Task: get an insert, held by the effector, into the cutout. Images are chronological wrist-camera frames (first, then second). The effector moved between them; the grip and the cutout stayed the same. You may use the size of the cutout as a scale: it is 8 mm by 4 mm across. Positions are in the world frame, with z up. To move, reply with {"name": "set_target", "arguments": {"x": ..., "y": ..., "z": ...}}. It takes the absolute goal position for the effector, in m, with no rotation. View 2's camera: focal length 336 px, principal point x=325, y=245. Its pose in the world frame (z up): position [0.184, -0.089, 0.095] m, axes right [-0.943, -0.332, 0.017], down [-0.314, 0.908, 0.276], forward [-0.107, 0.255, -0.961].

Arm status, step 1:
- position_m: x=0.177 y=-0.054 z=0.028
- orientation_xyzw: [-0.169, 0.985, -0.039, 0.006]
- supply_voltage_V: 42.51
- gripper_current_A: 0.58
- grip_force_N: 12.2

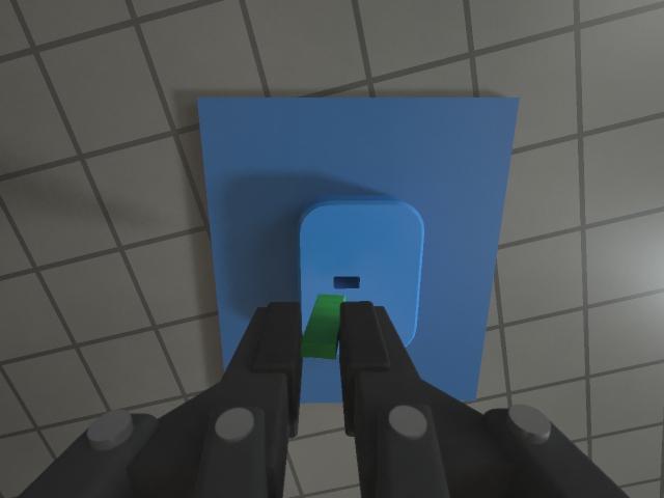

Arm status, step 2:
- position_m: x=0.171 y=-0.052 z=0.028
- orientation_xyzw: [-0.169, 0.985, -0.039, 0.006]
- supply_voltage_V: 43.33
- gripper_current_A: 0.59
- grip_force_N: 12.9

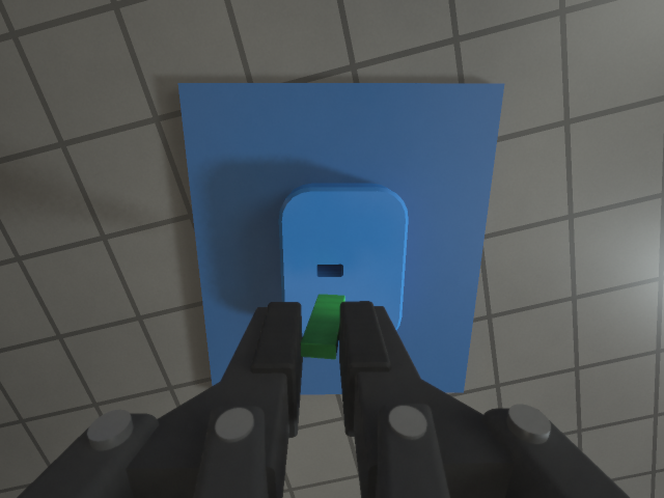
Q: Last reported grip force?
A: 12.9 N
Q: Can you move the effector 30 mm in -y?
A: {"name": "set_target", "arguments": {"x": 0.171, "y": -0.082, "z": 0.028}}
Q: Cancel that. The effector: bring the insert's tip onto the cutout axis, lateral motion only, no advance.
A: {"name": "set_target", "arguments": {"x": 0.173, "y": -0.056, "z": 0.028}}
